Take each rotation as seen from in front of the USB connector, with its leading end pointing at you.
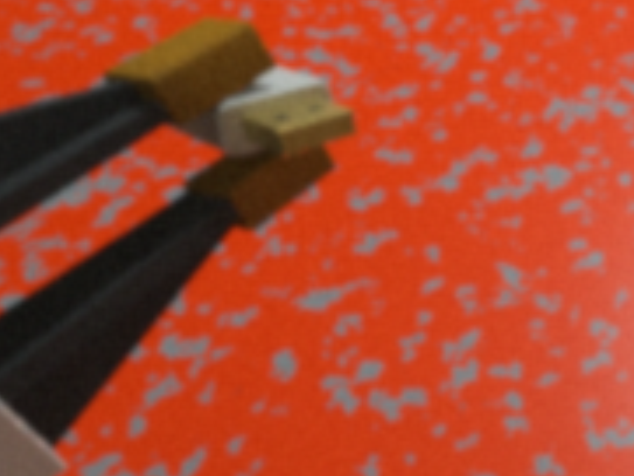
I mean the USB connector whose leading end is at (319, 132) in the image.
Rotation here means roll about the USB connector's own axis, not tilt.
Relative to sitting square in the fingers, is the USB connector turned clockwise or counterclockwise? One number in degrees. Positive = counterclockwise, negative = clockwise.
-17
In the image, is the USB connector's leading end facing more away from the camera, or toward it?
Toward
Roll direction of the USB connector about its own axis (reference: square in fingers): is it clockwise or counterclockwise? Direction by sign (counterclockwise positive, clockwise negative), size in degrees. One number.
-17
